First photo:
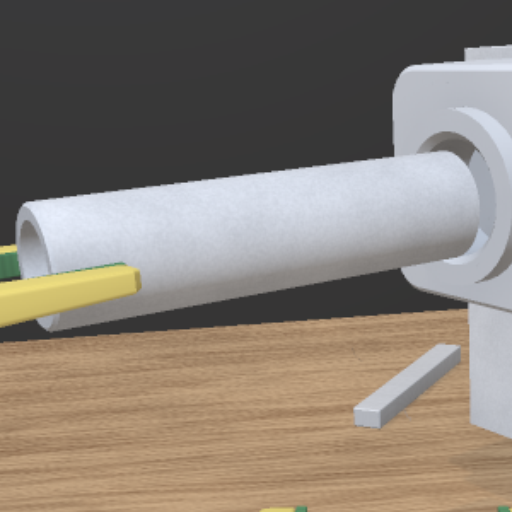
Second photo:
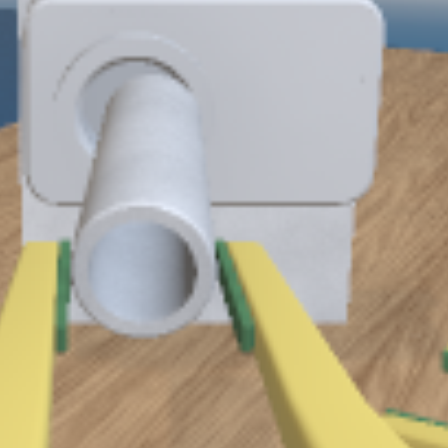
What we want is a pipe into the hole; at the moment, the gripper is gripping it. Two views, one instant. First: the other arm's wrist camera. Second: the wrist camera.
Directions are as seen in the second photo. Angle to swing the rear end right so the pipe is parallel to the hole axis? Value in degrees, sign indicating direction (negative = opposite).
4.6
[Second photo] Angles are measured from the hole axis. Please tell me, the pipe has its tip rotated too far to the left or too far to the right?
Too far to the right.
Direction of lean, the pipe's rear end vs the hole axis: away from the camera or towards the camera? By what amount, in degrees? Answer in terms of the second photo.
Towards, 1.1°
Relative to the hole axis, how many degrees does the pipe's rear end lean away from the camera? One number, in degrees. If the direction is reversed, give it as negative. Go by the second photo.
-1.1
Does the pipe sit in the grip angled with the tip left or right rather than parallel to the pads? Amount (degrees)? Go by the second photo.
Right, 4.7°
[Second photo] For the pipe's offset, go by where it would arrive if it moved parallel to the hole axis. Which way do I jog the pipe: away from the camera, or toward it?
toward
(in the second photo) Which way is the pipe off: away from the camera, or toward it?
away
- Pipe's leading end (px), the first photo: (446, 205)
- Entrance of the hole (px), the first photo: (450, 198)
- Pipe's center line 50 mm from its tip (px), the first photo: (267, 232)
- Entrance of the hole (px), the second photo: (134, 115)
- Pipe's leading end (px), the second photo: (152, 122)
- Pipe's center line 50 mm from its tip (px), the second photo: (148, 179)
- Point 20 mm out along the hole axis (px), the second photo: (138, 135)
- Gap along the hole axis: 5.1 mm
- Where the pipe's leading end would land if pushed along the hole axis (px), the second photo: (151, 117)
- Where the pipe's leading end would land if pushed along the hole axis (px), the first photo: (462, 202)
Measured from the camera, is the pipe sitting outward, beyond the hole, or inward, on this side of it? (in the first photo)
Inward
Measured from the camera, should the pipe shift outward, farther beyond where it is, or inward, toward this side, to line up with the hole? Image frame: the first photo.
Outward
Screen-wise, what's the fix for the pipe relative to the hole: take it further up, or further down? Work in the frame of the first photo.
Take it further up on the screen.
